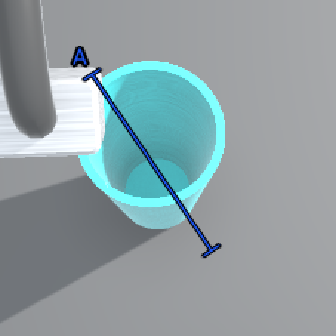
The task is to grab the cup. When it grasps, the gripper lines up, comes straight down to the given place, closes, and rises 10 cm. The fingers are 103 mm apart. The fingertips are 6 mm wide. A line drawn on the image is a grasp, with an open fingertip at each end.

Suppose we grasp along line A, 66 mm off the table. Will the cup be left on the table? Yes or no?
No
